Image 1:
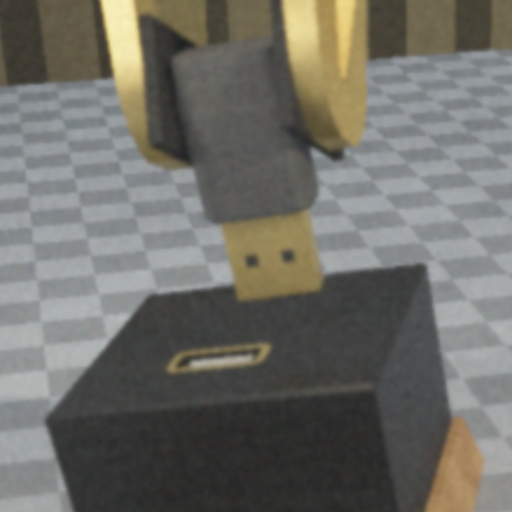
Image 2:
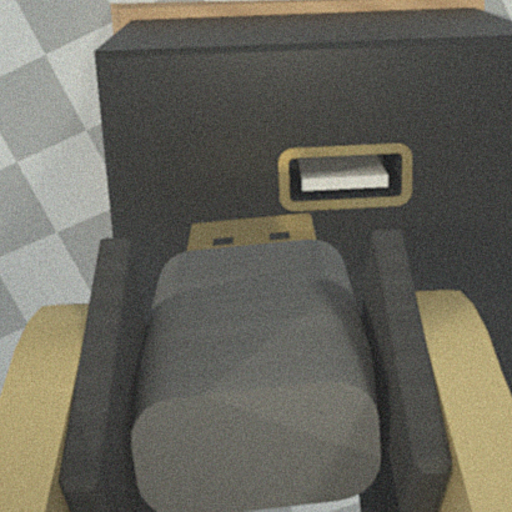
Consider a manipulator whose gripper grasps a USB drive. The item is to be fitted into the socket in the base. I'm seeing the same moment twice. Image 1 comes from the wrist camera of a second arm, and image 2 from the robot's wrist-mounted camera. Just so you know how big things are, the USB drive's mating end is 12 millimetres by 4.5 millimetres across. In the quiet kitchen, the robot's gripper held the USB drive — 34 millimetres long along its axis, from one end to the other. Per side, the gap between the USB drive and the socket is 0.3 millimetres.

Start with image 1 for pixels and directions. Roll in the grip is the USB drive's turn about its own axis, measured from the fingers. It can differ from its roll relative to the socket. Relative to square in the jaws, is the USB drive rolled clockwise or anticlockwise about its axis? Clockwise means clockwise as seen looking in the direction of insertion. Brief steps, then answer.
Across its tip, its midline runs from x=241, y=296 to x=322, y=285
Square in the fingers, that would run from x=242, y=295 to x=321, y=287
So it's rolled about 4° anticlockwise
Answer: anticlockwise

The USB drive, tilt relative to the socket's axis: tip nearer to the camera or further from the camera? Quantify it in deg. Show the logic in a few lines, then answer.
If it were straight, the USB drive would be seen about 72° from end-on
It's seen about 71° from end-on
Its tail end leans 72 - 71 = 1° nearer to the camera, so its tip points further from the camera
Answer: further, 1°

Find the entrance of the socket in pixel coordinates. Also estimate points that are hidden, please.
x=218, y=358

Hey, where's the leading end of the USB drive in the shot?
x=281, y=291

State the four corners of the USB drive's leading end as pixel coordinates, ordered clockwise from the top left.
x=244, y=290, x=324, y=280, x=319, y=291, x=238, y=302

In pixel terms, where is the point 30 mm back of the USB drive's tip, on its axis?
x=233, y=76

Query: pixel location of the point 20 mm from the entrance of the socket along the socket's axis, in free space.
x=185, y=224

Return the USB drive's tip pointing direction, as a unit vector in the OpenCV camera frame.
[0.18, 0.84, 0.51]

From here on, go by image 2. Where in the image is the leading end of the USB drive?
x=253, y=238

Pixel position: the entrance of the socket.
x=345, y=177

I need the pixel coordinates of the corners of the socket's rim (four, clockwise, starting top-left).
x=288, y=158, x=402, y=152, x=402, y=196, x=289, y=202

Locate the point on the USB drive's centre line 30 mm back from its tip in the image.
x=257, y=414

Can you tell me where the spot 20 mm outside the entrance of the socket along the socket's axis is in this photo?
x=375, y=250

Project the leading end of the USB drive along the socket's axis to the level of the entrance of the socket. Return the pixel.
x=252, y=210

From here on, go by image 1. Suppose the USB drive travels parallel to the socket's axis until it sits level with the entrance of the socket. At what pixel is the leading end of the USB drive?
x=292, y=342

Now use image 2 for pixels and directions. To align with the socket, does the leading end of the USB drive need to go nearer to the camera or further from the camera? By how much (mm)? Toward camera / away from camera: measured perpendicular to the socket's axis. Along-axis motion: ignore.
nearer, 1.7 mm

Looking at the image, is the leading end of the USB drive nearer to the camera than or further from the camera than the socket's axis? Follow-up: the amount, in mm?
further, 1.7 mm

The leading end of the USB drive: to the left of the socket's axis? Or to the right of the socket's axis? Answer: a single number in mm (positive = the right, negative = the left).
-10.9

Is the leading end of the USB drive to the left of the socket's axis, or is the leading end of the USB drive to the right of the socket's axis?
left
